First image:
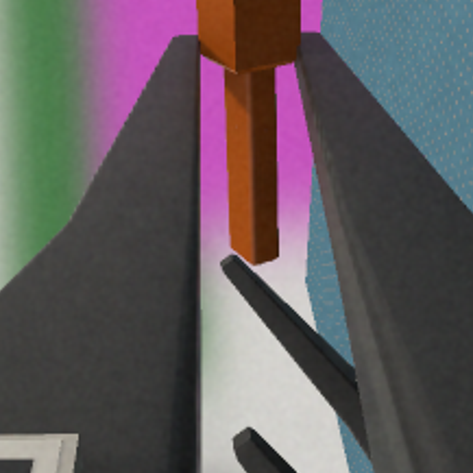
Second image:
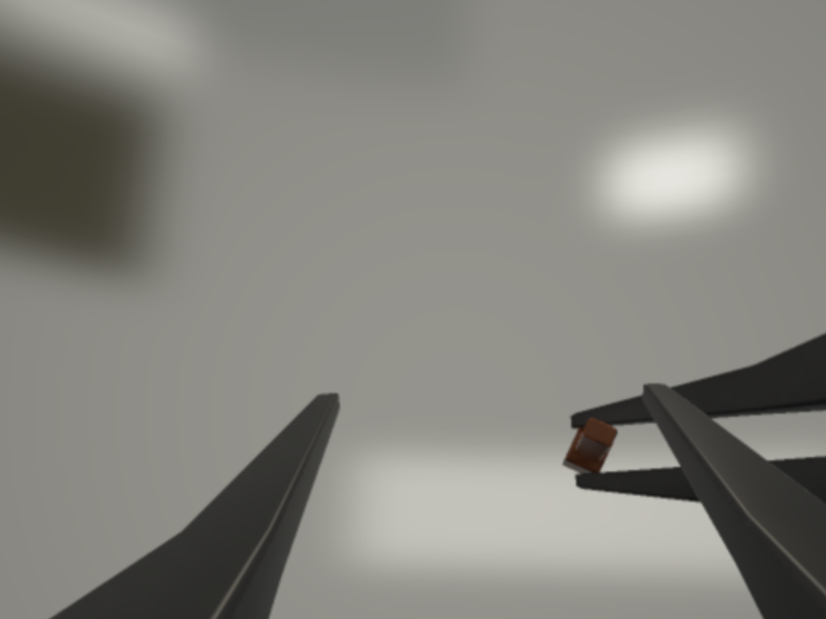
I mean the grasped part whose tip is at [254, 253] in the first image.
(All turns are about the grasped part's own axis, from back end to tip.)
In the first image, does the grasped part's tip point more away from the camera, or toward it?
Away
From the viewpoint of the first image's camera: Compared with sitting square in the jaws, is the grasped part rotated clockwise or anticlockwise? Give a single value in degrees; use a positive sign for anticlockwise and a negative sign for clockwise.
+29
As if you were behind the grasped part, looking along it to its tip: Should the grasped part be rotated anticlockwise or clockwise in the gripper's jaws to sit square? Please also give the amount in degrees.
Clockwise, 29°
